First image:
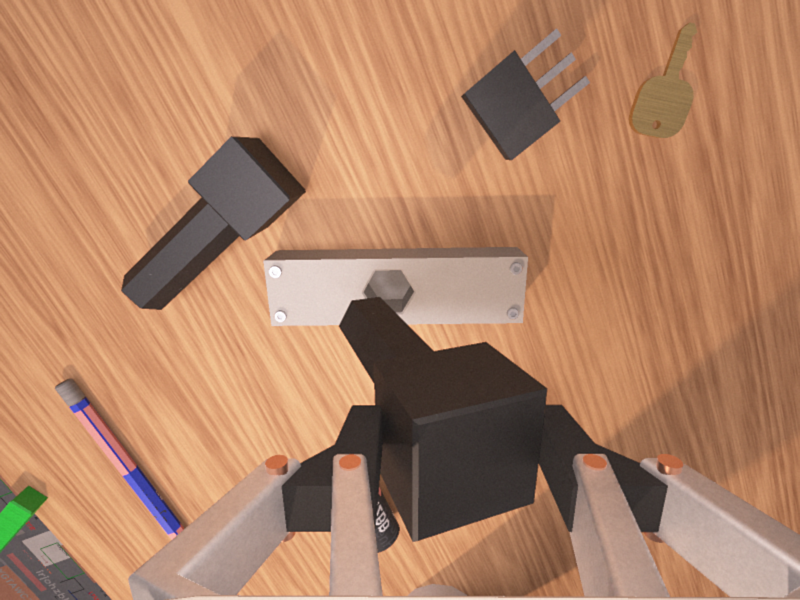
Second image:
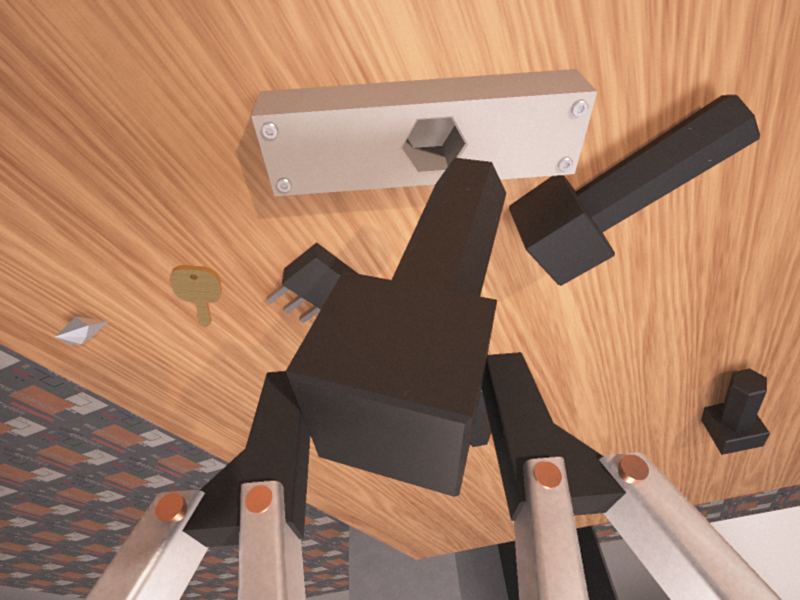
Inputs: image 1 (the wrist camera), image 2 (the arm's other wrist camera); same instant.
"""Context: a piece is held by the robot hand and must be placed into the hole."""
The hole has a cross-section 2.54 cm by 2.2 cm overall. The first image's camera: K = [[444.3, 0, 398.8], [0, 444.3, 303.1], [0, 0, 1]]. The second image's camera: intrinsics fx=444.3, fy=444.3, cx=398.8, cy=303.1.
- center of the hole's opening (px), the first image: [388, 292]
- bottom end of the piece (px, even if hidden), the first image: [365, 320]
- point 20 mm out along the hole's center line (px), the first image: [387, 305]
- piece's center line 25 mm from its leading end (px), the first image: [384, 344]
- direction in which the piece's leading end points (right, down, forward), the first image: [-0.35, -0.32, 0.88]
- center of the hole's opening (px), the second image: [434, 147]
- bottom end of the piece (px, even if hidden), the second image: [471, 186]
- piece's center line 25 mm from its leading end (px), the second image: [455, 229]
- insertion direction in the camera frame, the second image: [-0.07, -0.73, 0.68]
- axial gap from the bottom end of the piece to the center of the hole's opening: 32.8 mm
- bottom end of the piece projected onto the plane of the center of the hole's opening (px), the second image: [456, 140]
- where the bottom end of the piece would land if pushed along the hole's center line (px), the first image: [371, 296]

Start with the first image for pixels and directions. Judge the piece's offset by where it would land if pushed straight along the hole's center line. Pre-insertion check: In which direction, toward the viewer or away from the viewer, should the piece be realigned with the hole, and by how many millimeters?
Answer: Toward the viewer, 3.7 mm

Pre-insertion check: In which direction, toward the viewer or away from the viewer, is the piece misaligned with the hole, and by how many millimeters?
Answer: Away from the viewer, 3.7 mm

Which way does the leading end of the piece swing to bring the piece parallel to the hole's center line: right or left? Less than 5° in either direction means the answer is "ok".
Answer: right

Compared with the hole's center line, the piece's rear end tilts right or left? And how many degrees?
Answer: 21° right

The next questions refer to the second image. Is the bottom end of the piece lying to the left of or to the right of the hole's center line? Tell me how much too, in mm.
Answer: 8.9 mm right

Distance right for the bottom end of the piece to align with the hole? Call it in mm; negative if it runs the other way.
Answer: -8.9
